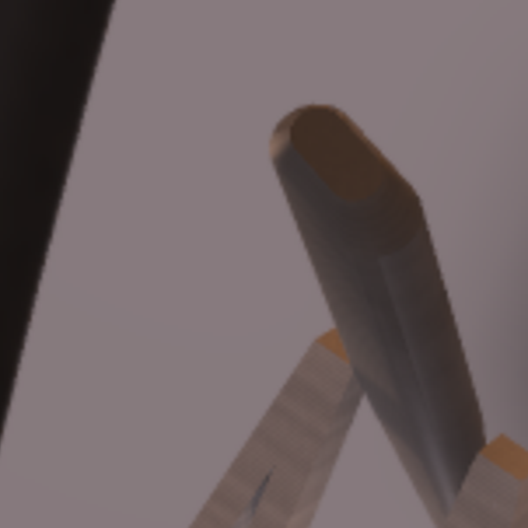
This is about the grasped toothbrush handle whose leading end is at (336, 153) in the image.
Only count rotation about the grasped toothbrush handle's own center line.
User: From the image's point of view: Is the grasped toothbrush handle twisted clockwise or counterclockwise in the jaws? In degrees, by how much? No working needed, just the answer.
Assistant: Clockwise, 15.6°

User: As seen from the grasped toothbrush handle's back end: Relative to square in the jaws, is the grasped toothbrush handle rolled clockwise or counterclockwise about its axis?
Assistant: Counterclockwise

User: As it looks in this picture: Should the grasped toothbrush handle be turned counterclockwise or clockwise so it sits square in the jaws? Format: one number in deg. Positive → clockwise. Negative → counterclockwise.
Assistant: -15.6
